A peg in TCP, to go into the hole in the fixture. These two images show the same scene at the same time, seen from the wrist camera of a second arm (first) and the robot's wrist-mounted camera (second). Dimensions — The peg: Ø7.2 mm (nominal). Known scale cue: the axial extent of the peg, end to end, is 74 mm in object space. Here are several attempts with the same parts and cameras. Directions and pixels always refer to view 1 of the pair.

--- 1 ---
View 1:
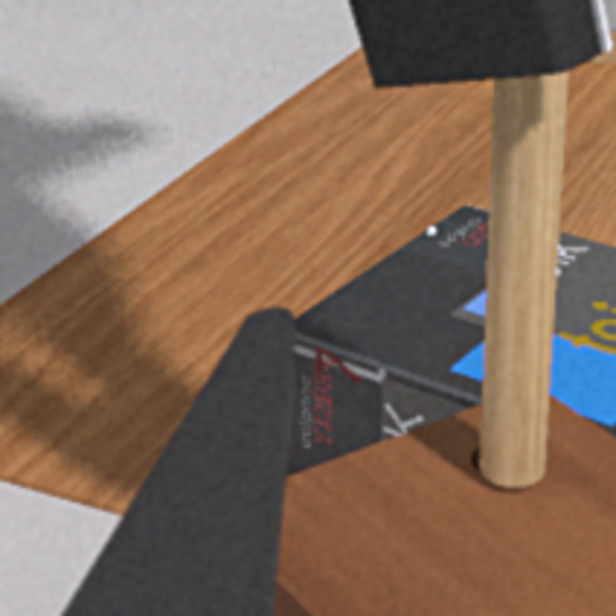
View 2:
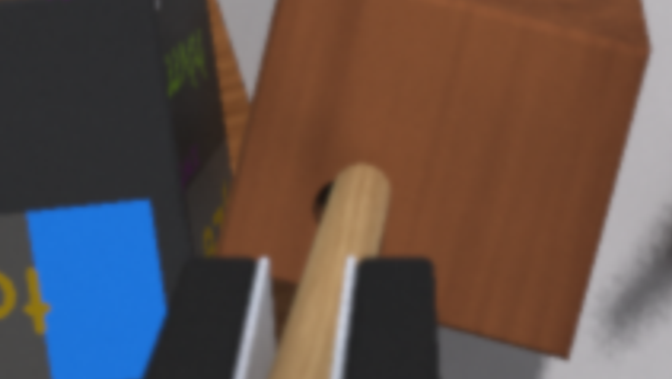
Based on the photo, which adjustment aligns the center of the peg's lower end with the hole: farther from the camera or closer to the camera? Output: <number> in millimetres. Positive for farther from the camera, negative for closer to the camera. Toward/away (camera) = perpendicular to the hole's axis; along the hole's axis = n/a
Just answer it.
+3.6

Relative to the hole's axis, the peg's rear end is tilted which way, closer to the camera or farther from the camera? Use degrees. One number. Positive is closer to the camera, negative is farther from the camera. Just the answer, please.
+2

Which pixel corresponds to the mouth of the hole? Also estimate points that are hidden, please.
[505, 459]

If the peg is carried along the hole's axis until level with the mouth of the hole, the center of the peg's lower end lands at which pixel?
[511, 478]

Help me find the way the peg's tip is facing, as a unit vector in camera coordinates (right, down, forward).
[-0.01, 0.89, 0.46]

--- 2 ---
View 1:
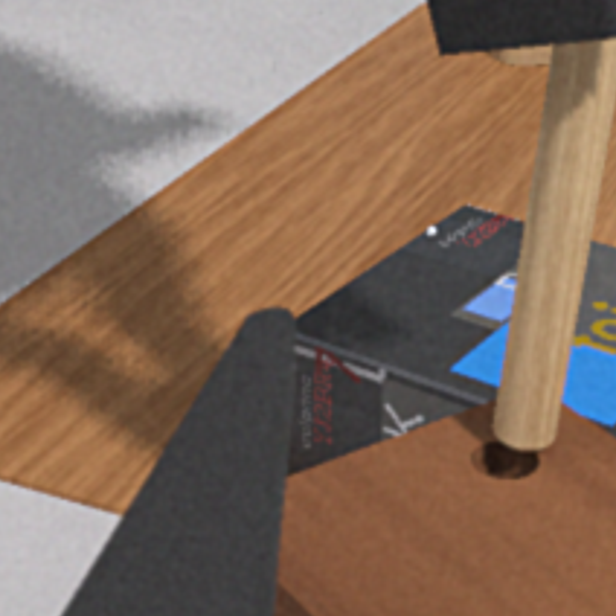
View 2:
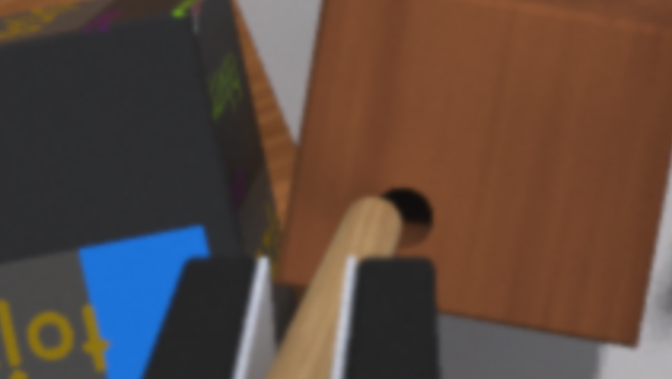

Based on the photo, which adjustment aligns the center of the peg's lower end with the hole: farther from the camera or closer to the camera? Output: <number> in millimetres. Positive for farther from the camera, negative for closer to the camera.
-3.2

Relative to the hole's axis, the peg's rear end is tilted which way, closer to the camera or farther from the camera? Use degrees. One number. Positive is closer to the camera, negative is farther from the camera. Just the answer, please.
+2

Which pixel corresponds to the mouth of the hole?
[505, 459]

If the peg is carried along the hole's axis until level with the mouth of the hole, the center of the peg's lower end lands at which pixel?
[522, 445]

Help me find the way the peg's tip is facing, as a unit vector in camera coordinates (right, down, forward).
[-0.10, 0.88, 0.46]

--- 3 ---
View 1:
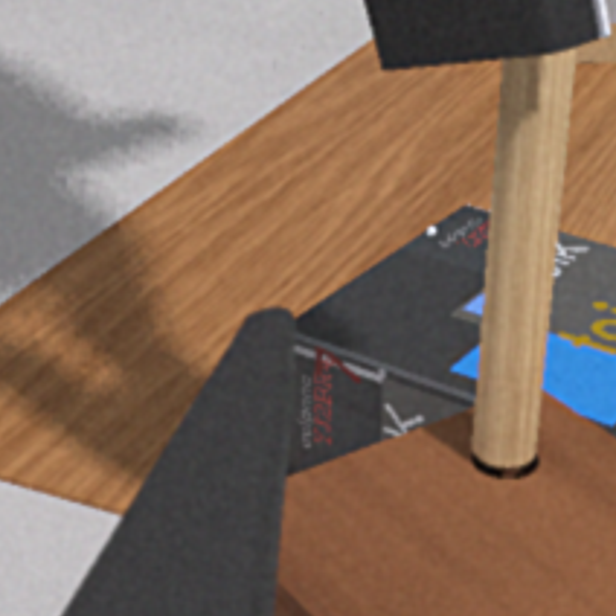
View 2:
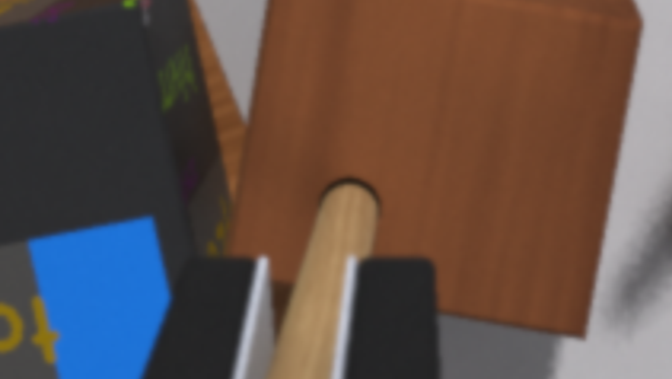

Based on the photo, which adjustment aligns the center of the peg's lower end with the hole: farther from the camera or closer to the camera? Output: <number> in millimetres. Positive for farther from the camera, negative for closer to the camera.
-0.2

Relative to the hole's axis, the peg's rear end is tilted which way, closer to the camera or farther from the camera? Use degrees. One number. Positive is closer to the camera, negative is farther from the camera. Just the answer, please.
+3

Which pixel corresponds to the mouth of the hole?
[505, 459]

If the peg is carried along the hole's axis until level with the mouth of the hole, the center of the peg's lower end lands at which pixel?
[503, 458]

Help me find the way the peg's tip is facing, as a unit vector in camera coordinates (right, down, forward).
[-0.04, 0.88, 0.47]

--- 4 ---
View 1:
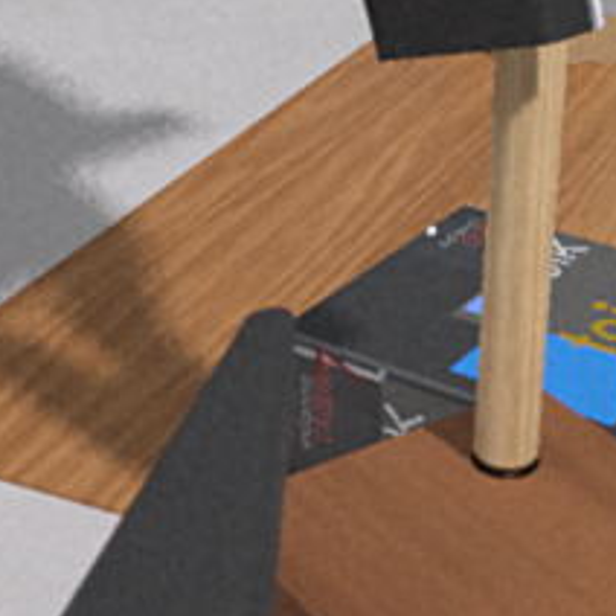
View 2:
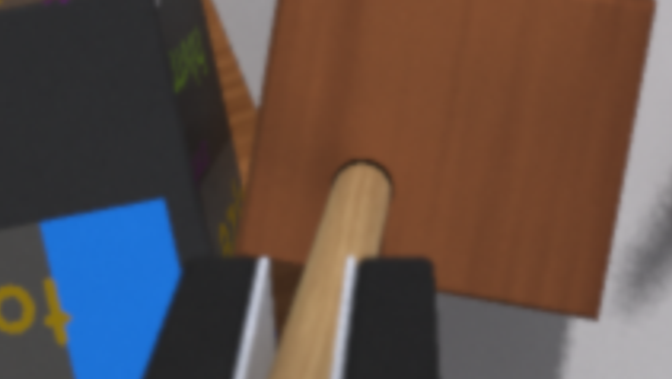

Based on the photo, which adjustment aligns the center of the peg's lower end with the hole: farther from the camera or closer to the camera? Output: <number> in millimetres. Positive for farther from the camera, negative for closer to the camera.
0.0

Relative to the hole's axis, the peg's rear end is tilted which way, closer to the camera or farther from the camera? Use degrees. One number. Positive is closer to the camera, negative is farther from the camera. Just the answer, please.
0

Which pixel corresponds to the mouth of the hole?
[505, 459]

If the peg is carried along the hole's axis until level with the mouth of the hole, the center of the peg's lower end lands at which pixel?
[505, 459]

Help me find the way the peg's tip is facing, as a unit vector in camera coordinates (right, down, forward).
[-0.03, 0.91, 0.42]
